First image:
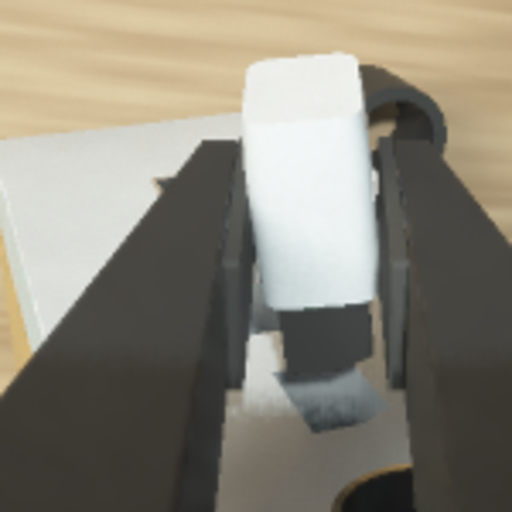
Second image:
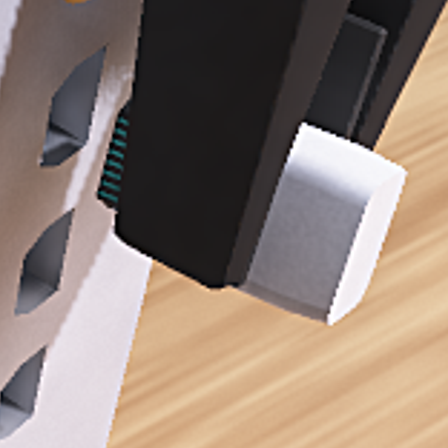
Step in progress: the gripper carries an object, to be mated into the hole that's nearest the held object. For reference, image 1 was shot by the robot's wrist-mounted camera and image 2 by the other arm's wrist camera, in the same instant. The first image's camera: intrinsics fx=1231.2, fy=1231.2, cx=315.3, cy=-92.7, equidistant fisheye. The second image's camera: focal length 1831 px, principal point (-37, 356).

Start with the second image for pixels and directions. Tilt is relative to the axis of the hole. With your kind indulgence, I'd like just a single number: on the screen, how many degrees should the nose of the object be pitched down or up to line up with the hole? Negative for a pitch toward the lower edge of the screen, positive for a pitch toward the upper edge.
+8°
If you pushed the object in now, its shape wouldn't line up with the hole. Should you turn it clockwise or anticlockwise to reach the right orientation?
Turn it anticlockwise.
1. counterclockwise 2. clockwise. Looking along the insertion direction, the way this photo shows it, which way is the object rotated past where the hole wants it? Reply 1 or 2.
2
